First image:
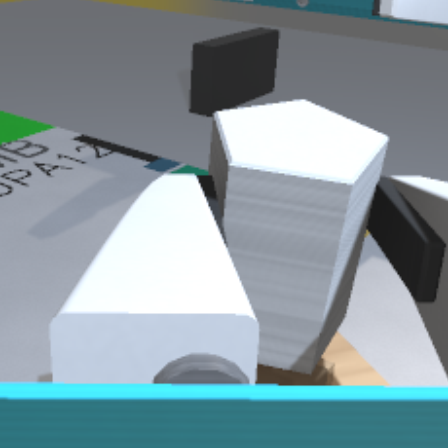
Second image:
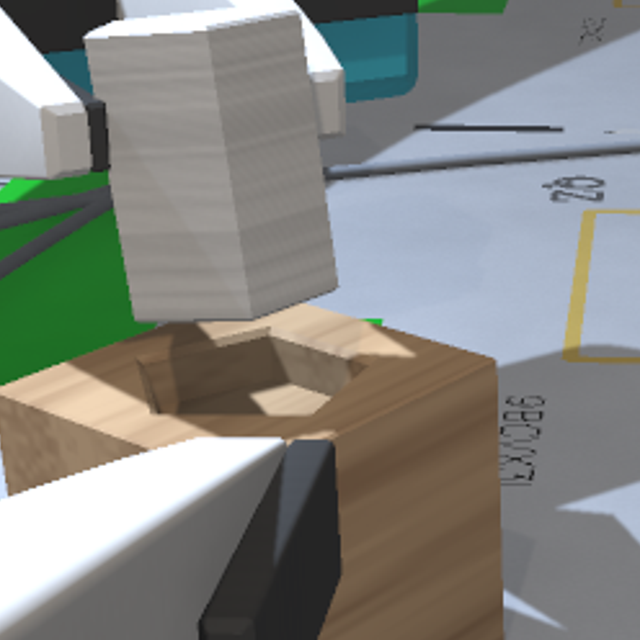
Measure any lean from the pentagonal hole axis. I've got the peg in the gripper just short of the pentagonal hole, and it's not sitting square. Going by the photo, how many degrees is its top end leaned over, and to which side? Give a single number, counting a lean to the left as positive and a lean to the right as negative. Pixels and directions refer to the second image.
4°

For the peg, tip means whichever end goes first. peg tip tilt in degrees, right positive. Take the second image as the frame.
4

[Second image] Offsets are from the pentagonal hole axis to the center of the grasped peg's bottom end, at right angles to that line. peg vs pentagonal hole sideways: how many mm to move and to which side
1.2 mm, right

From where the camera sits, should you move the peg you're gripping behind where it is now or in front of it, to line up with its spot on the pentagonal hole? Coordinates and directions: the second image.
Behind

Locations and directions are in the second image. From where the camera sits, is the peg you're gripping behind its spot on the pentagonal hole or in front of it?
In front

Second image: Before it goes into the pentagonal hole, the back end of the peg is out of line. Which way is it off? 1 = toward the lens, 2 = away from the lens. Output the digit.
2
